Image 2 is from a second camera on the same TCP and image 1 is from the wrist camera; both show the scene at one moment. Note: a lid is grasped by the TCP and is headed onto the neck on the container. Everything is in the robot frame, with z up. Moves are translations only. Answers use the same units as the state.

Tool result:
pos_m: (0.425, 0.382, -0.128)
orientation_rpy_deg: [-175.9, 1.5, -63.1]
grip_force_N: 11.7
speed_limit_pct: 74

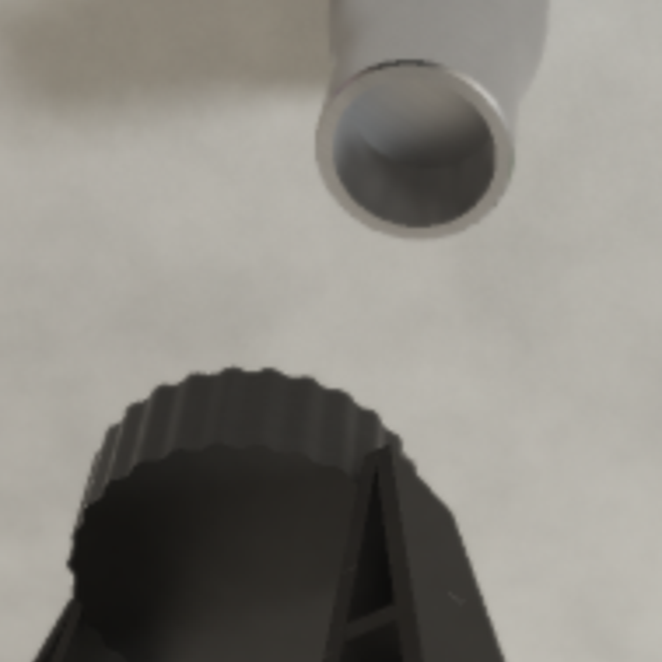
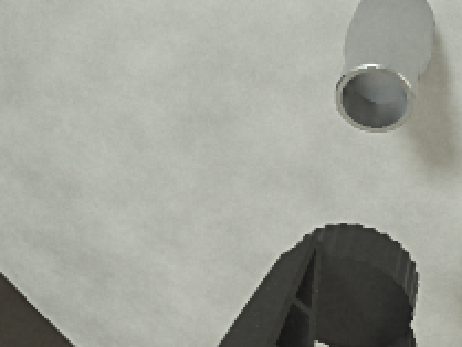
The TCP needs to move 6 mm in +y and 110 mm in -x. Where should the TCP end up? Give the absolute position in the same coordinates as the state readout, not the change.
(0.315, 0.388, -0.128)
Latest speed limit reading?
74%
